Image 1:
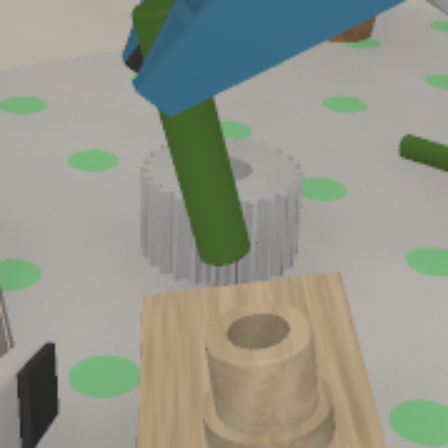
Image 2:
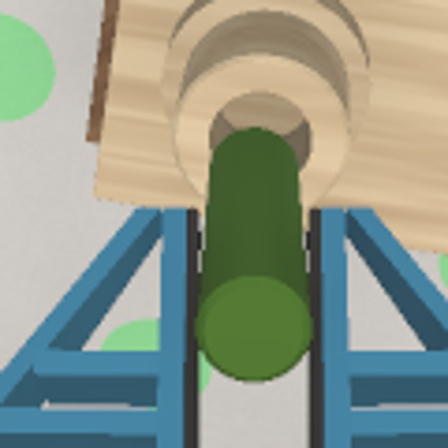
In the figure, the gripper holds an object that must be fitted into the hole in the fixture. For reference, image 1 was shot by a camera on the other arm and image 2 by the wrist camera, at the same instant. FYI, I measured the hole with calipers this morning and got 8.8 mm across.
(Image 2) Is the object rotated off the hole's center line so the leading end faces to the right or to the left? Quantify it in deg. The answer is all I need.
2° left
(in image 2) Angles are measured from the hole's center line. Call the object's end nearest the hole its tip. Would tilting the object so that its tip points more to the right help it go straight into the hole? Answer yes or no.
yes
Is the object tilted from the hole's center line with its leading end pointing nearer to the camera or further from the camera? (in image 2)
further
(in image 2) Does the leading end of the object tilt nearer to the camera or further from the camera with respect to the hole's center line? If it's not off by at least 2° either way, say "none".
further
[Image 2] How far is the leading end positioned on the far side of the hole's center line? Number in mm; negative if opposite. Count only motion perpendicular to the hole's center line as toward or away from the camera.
-2.9
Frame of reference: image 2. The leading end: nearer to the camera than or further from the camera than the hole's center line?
nearer
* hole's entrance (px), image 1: (258, 331)
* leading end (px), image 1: (226, 253)
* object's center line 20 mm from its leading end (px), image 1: (188, 113)
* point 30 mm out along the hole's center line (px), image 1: (233, 131)
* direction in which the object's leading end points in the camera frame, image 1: [0.20, 0.82, 0.54]
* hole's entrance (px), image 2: (260, 140)
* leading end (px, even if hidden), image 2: (253, 168)
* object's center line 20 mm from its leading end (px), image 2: (253, 255)
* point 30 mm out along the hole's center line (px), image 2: (244, 302)
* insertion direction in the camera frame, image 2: [0.04, -0.32, 0.95]
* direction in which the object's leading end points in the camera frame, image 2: [0.00, -0.22, 0.97]
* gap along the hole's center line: 13.2 mm
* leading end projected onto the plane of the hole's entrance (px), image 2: (260, 107)
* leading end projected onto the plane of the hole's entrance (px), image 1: (237, 335)
